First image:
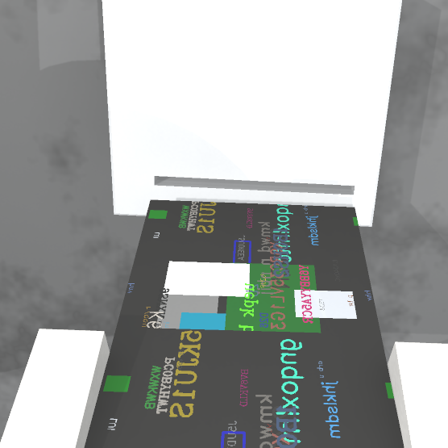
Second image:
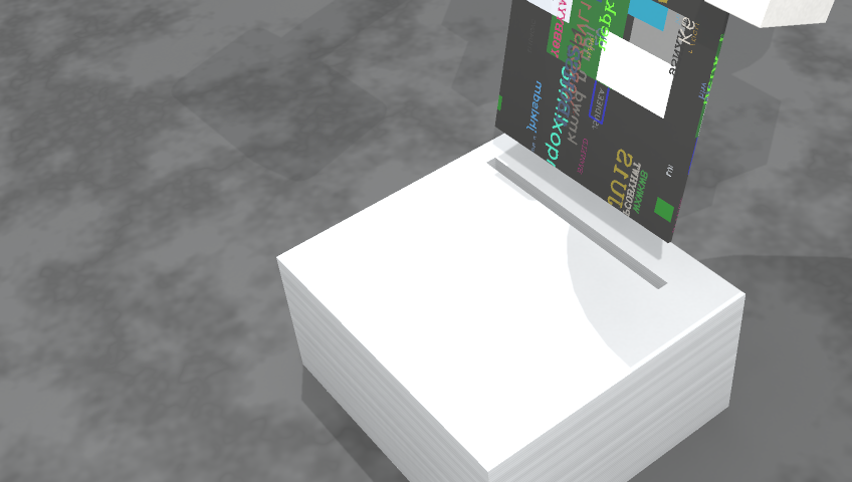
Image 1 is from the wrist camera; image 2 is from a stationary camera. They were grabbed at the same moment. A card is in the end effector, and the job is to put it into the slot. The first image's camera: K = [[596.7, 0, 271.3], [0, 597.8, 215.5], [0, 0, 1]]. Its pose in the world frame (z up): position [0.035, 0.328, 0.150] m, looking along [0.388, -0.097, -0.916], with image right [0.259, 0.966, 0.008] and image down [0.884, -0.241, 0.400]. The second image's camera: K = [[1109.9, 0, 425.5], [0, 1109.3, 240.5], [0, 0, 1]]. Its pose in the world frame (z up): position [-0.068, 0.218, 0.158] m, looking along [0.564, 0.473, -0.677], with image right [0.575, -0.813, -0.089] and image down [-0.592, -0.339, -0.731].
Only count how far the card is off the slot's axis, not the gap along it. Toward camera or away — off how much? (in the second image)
0.9 mm away from the camera.
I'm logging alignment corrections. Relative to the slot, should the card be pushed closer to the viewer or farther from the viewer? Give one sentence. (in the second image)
It should be pushed closer to the viewer.
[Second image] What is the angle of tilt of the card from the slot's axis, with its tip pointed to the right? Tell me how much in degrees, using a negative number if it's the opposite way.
-9
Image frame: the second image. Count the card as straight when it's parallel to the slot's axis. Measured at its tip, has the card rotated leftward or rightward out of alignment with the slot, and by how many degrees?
Leftward, 9°
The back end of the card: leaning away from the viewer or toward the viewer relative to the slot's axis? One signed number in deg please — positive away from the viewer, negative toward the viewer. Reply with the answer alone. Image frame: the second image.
9
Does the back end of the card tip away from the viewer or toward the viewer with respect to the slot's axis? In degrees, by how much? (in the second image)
9° away
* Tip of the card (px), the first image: (253, 204)
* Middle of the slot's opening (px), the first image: (254, 185)
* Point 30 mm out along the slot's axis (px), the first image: (252, 231)
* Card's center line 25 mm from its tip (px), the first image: (251, 267)
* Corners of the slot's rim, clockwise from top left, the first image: (154, 175), (354, 185), (353, 194), (154, 185)
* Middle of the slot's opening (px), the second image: (570, 218)
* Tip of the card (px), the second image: (576, 180)
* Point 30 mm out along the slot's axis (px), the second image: (570, 107)
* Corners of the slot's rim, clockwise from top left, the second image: (486, 162), (495, 157), (667, 283), (658, 289)
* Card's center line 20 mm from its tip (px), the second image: (592, 97)
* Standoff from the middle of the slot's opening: 10.1 mm
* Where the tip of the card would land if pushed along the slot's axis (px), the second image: (576, 215)
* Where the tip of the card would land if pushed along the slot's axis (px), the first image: (253, 190)
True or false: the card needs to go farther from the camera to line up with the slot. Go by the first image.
False
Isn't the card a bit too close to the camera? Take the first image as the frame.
No
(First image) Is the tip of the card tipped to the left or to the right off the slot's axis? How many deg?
1° left
